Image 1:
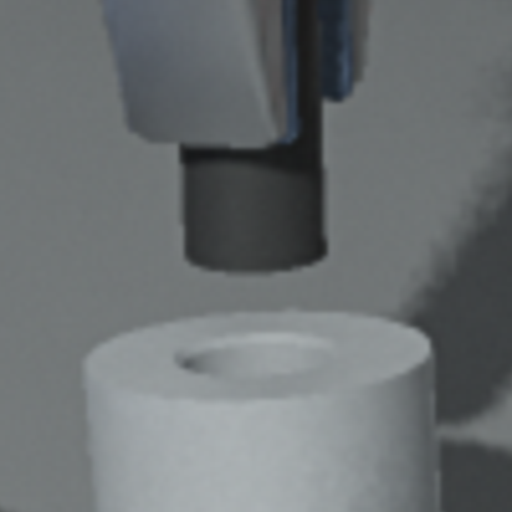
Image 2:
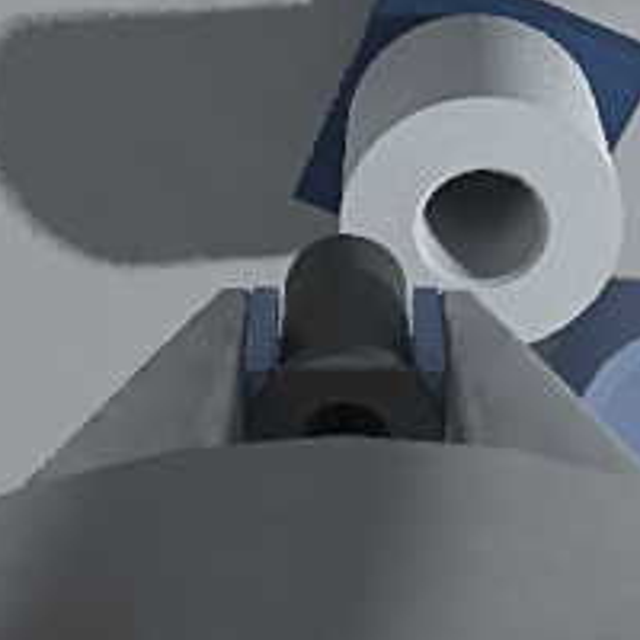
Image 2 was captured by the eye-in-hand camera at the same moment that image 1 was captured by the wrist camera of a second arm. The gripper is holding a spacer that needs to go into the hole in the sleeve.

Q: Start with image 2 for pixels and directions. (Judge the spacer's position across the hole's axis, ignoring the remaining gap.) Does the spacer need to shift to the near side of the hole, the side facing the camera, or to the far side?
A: near
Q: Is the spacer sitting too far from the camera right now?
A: Yes
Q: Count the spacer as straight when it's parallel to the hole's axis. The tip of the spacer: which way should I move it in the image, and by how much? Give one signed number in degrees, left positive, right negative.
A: -2°
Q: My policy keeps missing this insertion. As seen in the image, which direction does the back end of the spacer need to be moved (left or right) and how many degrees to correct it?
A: Left, 2 degrees
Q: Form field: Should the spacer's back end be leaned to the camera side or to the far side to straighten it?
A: The back end should be leaned 2° to the far side.
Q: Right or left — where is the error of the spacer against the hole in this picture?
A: Left
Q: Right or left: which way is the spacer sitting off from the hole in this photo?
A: left
